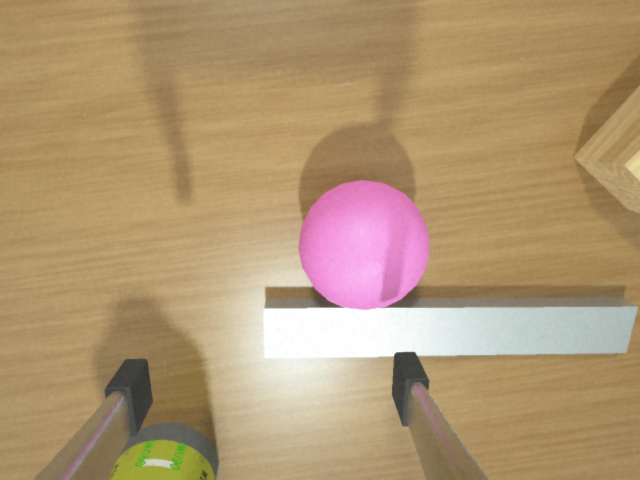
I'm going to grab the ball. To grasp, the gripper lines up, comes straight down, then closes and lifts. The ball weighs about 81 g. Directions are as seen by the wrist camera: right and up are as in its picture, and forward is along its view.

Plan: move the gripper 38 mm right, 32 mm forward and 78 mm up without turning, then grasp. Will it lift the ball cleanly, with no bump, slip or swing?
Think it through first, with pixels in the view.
Open fingertips: [264, 180] and [463, 179]
Their height above the table: 42 mm
Way in: clear.
The fingers overlap it by 9 mm from their tips.
They only catch its edge, so the first finger pushes it aside.
Answer: No
